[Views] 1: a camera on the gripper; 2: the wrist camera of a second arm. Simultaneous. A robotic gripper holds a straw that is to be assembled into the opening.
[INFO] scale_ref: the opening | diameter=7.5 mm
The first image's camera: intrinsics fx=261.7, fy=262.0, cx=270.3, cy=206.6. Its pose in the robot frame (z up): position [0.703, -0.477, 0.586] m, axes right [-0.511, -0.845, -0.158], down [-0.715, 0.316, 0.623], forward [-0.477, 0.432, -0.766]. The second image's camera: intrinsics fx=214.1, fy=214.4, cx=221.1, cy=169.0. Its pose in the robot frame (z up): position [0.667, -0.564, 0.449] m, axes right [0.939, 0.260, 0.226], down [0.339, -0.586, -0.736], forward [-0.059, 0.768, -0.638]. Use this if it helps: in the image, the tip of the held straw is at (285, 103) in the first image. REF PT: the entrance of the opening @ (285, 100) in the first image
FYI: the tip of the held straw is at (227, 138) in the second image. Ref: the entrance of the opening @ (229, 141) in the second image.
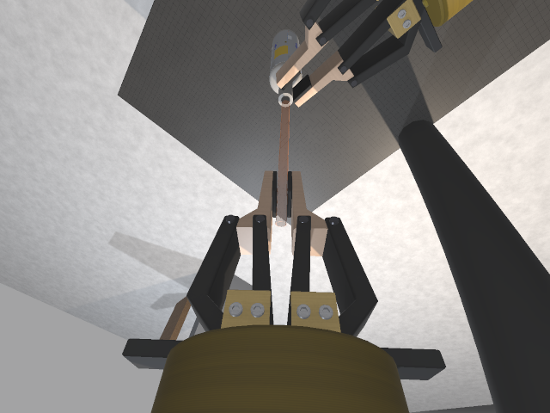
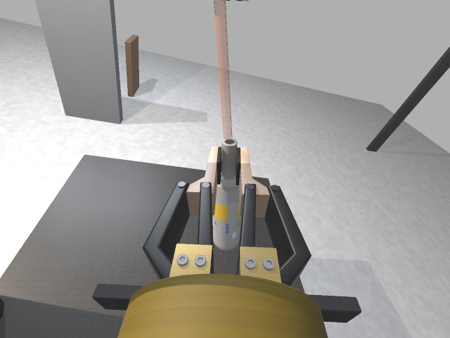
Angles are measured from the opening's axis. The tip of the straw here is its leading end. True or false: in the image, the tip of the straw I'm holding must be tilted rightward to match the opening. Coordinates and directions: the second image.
False
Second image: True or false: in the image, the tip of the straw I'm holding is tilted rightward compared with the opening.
True
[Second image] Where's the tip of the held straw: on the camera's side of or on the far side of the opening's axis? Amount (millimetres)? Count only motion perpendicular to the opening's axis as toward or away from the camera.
Far side, 1.1 mm
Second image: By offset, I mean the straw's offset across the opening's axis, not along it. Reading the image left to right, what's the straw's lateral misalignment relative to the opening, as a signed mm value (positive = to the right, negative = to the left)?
-1.4 mm
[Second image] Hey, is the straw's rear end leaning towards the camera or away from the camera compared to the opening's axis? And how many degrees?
Away, 6 deg
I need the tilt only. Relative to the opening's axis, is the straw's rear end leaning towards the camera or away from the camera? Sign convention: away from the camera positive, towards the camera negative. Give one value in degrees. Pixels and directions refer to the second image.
+6
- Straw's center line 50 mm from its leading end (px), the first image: (284, 146)
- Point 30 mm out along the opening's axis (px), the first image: (285, 120)
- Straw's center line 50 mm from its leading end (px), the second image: (223, 67)
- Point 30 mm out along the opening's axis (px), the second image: (230, 103)
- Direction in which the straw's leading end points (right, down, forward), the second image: [0.07, 0.85, 0.51]
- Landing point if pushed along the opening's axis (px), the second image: (227, 141)
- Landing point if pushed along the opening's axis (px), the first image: (285, 102)
